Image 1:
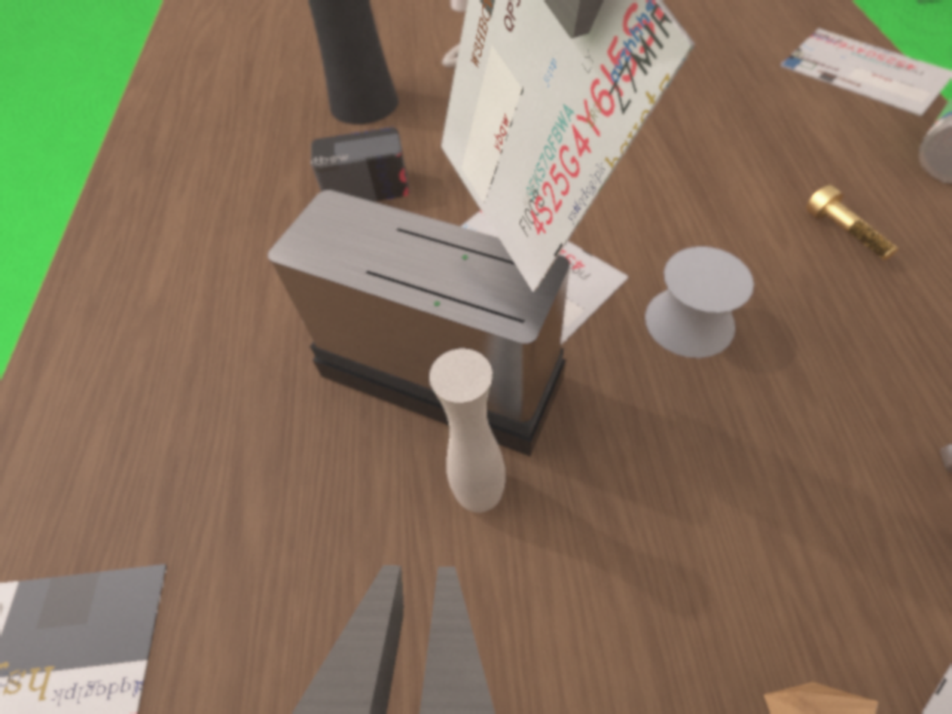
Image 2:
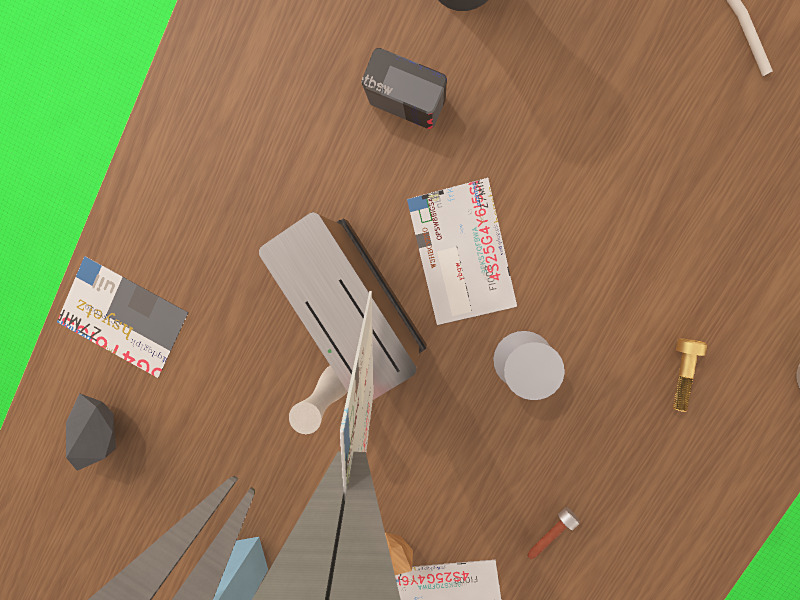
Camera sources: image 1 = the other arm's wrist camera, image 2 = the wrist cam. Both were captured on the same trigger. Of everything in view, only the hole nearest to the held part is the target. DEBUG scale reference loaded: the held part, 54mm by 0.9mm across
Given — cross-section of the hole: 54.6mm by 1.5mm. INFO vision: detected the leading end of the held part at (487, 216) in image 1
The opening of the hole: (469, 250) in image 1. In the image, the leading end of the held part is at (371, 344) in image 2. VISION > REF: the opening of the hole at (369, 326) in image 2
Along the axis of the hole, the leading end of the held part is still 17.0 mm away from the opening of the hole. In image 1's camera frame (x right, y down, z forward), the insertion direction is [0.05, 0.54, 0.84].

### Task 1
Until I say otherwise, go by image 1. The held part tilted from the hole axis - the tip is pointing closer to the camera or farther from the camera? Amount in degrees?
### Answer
Farther, 15.4°
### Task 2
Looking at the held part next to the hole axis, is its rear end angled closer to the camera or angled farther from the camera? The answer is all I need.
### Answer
Closer
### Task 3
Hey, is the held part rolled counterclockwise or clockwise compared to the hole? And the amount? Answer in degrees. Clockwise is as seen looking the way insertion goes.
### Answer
Clockwise, 34.3°
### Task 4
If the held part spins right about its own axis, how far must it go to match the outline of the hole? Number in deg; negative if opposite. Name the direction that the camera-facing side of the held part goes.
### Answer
34.3
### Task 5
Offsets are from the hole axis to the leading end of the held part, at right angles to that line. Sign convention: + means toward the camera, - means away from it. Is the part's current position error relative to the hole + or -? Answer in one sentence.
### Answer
The error is +.
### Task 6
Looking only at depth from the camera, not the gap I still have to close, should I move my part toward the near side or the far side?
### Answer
Toward the far side.
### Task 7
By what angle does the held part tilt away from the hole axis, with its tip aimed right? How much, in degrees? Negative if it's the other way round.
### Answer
-12.8
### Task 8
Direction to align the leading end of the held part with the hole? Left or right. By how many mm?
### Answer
Left, 6.2 mm
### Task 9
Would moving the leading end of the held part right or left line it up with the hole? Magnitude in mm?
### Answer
Left, 6.2 mm
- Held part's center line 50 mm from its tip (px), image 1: (532, 90)
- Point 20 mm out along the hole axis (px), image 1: (464, 202)
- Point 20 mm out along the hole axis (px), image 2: (362, 332)
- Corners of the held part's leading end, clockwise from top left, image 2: (369, 293), (371, 293), (373, 390), (371, 390)
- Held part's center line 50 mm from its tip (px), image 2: (360, 418)
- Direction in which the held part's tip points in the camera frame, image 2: [0.02, -0.42, 0.91]
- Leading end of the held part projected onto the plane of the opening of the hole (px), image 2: (376, 338)
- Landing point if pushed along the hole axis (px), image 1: (489, 256)
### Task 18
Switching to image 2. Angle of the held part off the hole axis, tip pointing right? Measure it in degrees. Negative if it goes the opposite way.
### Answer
-3.6
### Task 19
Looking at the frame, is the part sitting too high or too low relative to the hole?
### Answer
Too low
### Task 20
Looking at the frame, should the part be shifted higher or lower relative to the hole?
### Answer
Higher
